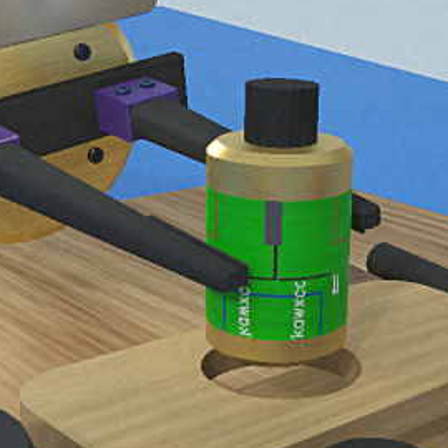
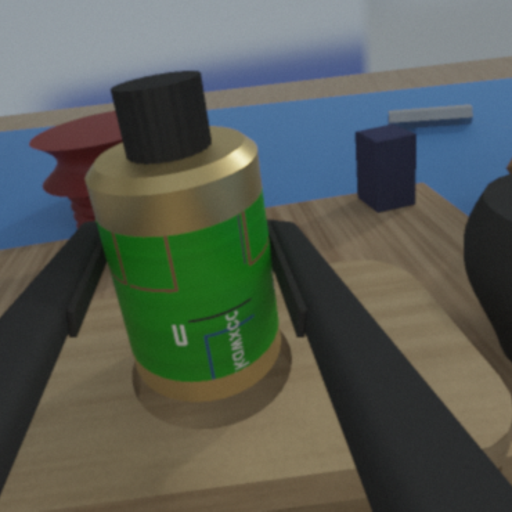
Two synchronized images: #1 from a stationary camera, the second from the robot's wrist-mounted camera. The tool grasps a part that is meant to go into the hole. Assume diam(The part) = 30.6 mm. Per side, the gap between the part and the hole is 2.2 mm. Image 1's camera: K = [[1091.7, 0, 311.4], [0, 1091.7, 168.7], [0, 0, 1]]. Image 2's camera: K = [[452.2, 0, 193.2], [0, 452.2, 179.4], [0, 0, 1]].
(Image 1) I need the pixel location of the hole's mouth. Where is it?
[281, 364]

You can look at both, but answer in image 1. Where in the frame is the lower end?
[275, 343]

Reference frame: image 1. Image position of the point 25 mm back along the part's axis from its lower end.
[278, 232]

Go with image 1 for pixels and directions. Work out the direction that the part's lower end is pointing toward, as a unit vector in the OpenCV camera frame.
[-0.03, 0.97, 0.23]

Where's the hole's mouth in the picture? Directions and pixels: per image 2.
[210, 358]

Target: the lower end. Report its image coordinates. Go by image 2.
[208, 348]

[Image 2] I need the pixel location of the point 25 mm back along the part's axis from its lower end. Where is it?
[188, 246]

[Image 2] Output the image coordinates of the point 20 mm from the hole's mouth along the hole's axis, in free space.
[195, 281]

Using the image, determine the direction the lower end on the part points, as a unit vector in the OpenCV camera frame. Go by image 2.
[0.17, 0.92, 0.36]

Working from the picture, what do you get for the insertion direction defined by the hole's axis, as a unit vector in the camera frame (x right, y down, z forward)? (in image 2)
[0.17, 0.92, 0.36]

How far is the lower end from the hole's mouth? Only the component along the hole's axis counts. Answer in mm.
4.4 mm

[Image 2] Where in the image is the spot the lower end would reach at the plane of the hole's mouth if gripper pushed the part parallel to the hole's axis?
[211, 365]

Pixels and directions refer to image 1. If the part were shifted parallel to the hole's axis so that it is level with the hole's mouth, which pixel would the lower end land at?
[275, 362]

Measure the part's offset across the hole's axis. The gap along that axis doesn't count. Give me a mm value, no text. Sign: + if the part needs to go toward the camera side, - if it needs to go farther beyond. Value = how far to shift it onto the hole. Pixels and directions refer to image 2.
-2.0

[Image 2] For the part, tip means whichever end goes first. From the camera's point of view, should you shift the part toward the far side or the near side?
The far side
